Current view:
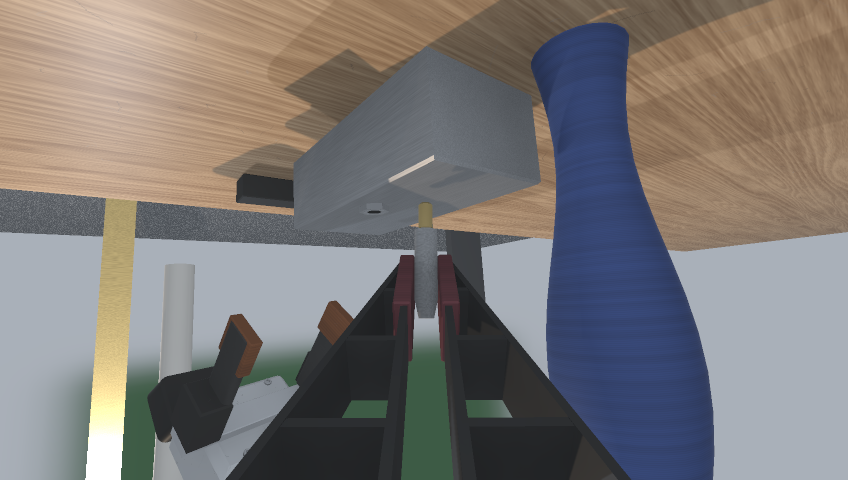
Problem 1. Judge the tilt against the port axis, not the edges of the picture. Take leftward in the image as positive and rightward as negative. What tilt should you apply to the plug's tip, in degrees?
3°

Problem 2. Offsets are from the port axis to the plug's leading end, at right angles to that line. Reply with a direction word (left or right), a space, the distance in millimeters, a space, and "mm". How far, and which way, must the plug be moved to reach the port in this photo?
left 21 mm

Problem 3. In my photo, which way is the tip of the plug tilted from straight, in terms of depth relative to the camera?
Away from the camera

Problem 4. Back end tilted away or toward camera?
toward

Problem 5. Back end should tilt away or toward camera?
away

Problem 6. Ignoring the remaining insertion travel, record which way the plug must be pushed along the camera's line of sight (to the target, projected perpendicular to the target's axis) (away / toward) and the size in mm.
Away, 23 mm
